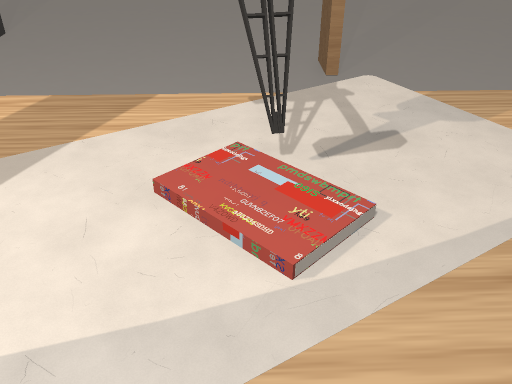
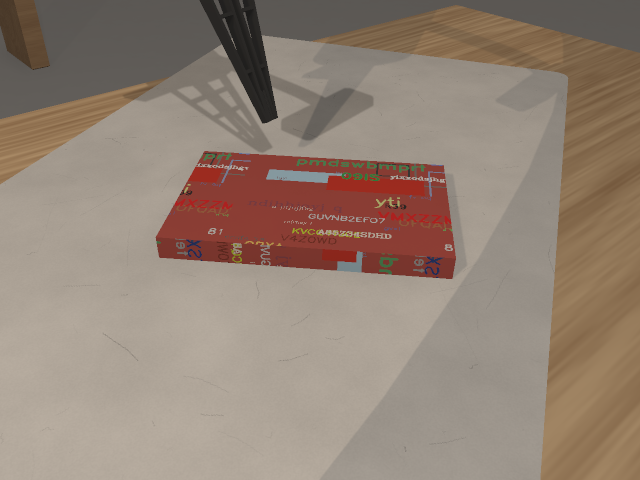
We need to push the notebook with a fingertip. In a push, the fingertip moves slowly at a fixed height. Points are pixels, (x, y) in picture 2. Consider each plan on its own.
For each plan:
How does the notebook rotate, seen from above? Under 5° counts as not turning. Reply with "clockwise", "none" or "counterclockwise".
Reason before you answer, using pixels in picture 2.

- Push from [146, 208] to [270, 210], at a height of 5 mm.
Center of mass: [313, 207]
Looking along the push, its line passes 1 mm right of the center of mass.
That leaves almost no lever to turn it.
Answer: none

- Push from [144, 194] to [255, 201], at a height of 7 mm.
Center of mass: [313, 207]
The line of the push goes through the center of mass.
That leaves almost no lever to turn it.
Answer: none
